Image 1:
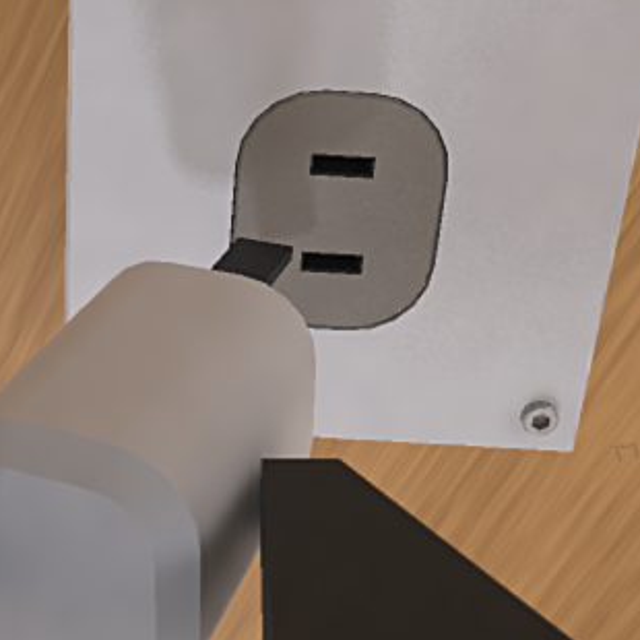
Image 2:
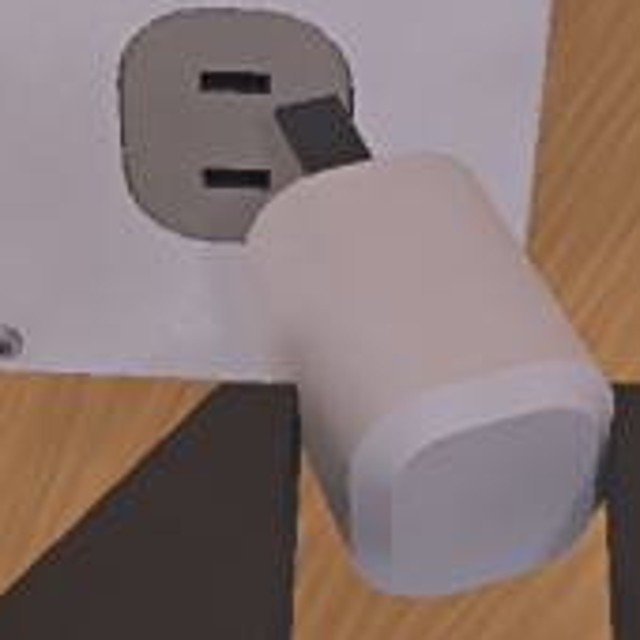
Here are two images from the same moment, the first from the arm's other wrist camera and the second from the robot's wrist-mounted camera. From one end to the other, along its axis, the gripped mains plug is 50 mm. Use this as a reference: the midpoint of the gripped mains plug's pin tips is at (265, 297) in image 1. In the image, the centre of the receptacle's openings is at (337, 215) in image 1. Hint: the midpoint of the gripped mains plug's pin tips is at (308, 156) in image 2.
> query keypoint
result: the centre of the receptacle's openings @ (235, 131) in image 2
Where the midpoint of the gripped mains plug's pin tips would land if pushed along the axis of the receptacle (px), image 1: (262, 252)
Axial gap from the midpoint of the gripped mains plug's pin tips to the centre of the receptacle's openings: 11.3 mm
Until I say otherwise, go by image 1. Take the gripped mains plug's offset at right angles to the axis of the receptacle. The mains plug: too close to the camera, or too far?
Too far
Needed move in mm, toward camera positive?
3.8 mm
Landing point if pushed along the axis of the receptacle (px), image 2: (314, 92)
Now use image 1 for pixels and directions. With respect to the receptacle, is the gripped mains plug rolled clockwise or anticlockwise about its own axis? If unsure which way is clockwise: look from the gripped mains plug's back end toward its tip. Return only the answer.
Anticlockwise
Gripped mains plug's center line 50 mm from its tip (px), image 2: (495, 504)
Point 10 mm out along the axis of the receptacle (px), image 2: (226, 188)
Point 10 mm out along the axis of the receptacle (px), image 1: (344, 252)
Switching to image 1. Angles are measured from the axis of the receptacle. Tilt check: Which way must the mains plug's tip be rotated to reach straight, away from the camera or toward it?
The tip must be rotated 3° toward the camera.
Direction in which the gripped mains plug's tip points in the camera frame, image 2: [-0.36, -0.63, 0.69]
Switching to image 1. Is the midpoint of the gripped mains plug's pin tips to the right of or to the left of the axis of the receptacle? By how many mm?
Left, 9.3 mm
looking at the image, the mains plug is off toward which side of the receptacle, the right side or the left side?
the left side
